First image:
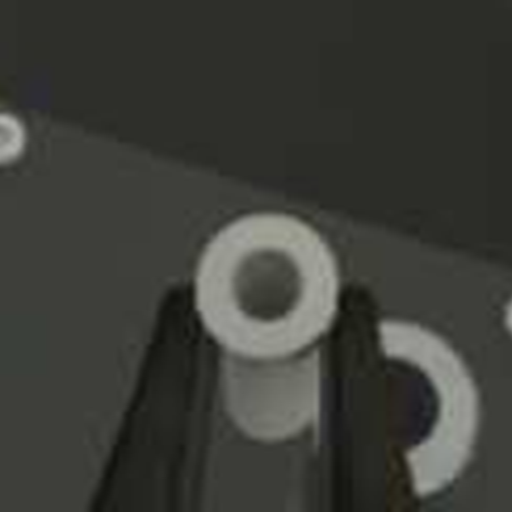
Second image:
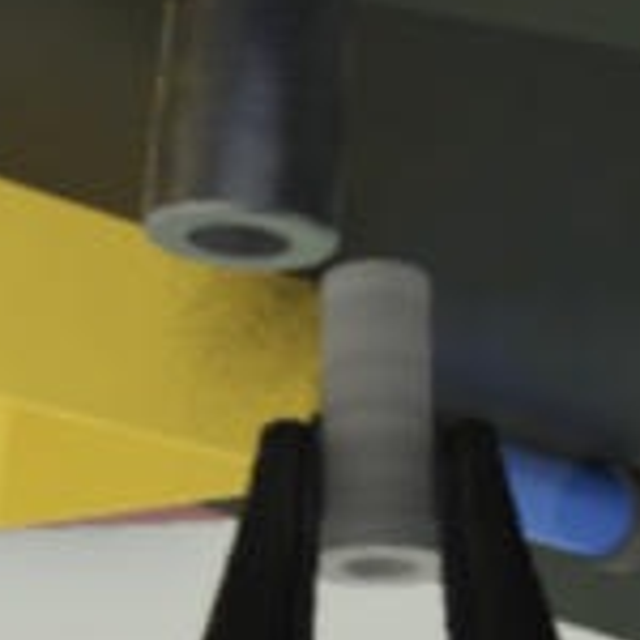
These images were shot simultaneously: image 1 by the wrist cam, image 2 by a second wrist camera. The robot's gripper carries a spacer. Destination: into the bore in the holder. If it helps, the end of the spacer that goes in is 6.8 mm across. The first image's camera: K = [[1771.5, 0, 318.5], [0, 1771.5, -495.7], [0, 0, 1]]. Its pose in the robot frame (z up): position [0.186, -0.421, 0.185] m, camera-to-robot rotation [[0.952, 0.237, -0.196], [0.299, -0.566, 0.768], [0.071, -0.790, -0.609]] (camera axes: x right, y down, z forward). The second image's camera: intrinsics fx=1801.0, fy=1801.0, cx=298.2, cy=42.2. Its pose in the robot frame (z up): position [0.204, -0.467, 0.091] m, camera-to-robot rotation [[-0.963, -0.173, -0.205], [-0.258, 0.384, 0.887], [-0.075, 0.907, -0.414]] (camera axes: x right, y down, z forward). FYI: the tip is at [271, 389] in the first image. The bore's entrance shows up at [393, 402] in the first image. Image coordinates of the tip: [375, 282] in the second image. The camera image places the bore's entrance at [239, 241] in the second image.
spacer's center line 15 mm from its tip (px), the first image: [267, 304]
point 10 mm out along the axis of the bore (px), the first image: [406, 334]
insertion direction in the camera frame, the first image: [-0.07, 0.79, 0.61]
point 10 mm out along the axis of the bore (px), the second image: [225, 393]
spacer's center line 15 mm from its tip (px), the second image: [378, 515]
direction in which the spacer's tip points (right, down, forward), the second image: [0.01, -0.86, 0.51]
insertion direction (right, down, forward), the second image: [0.07, -0.91, 0.41]
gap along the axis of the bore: 2.3 mm
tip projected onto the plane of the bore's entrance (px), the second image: [377, 247]
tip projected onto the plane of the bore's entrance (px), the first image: [270, 405]
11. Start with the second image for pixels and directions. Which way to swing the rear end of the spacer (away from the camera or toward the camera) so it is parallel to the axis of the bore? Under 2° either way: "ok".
away
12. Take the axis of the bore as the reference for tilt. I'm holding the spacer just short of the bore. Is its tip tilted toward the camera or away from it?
Away from the camera.
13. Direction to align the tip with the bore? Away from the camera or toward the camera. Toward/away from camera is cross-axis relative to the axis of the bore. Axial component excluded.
away
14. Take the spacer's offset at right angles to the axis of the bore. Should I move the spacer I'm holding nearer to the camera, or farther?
I should move it farther.
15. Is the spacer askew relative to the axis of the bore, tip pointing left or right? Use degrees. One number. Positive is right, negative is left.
-4
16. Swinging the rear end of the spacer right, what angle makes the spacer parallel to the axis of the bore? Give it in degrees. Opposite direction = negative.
-4
